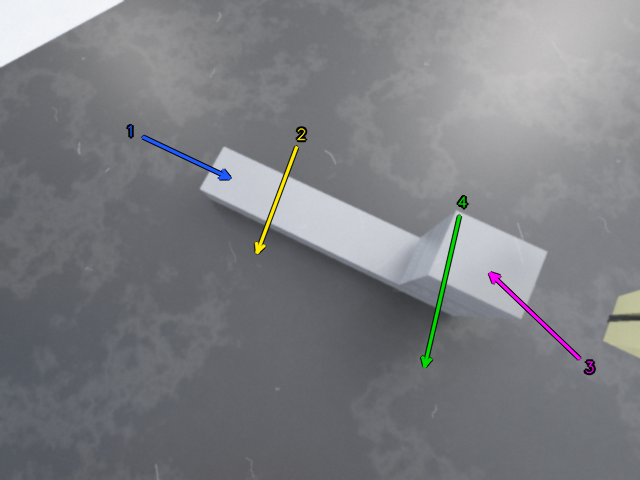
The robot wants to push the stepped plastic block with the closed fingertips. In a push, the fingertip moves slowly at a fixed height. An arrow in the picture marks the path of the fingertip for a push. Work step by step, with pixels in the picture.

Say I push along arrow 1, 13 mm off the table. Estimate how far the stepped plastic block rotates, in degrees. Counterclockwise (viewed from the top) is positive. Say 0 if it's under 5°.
Center of mass: [382, 245]
Path: [143, 137] to [229, 177]
The line of the push goes through the center of mass.
That leaves almost no lever to turn it.
Answer: 0
